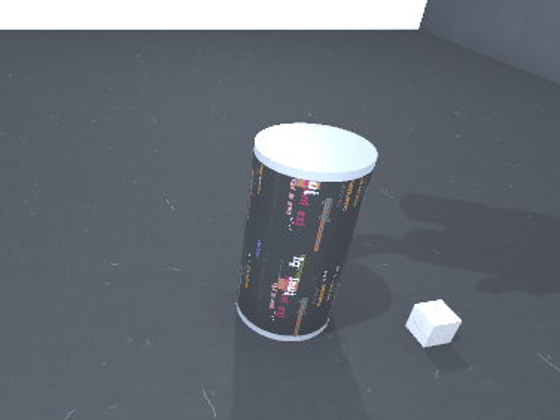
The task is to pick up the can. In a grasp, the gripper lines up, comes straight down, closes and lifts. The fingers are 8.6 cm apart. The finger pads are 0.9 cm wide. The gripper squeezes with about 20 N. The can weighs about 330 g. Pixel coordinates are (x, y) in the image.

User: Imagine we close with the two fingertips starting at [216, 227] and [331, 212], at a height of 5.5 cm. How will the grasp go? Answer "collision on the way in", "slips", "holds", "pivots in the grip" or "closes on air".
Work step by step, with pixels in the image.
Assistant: Way in: clear.
The fingers overlap it by 6.7 cm from their tips.
They meet a corner or a slope.
That's too steep for friction to hold.
Answer: slips
